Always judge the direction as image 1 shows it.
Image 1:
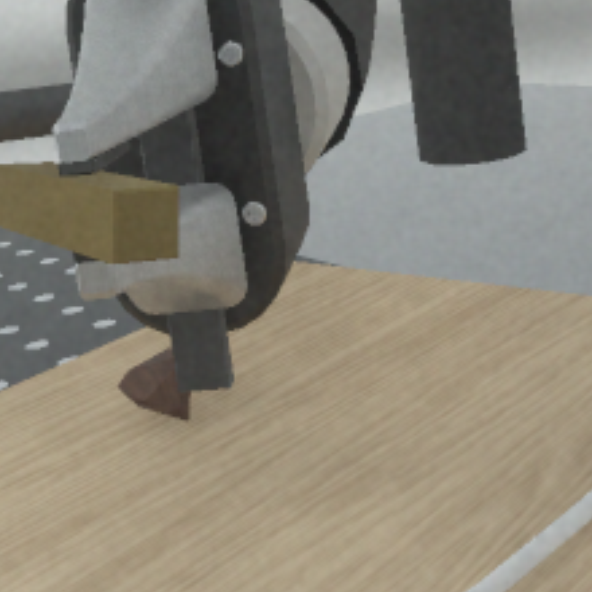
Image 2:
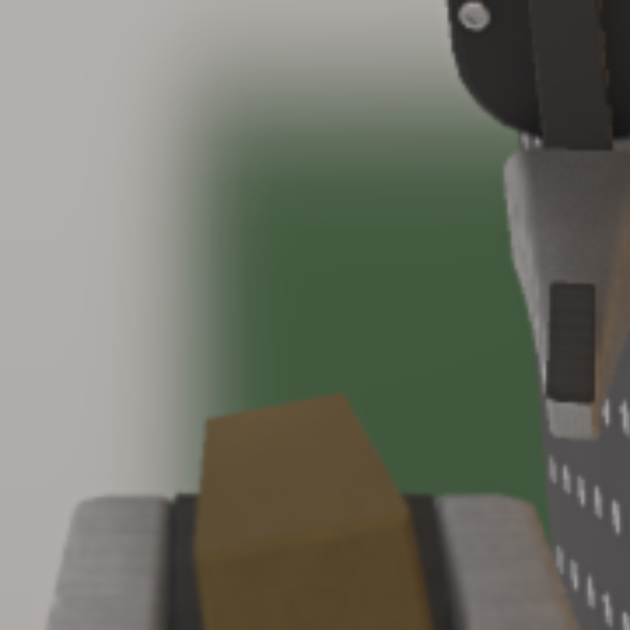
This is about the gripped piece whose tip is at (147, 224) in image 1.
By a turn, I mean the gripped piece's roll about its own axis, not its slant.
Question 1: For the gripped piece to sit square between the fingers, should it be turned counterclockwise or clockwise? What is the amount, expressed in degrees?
10° counterclockwise
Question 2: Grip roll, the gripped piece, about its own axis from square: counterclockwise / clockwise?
clockwise
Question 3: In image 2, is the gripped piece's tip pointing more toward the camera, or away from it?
away
